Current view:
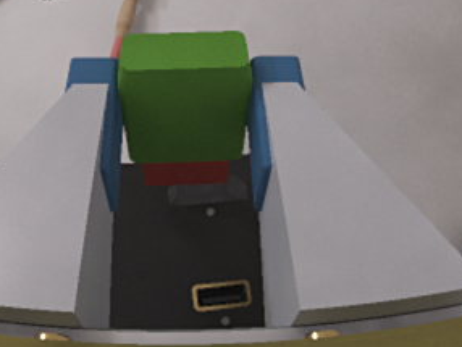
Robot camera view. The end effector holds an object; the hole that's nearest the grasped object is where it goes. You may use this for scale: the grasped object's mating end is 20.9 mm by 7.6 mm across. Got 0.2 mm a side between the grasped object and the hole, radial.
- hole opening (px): (207, 189)
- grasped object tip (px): (185, 172)
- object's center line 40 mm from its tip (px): (184, 70)
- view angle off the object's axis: 31°
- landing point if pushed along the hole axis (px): (184, 183)
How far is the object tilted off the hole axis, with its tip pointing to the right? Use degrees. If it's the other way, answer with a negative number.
4
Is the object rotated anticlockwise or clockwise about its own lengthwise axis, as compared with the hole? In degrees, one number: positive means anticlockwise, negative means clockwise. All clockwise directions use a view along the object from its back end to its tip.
-4
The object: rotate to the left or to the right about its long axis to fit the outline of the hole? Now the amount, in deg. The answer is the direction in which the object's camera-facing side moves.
right, 4°
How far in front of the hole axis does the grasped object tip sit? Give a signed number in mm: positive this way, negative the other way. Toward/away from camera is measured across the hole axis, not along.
-0.7
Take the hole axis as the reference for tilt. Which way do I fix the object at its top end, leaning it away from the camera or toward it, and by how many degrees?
Toward the camera, 7°
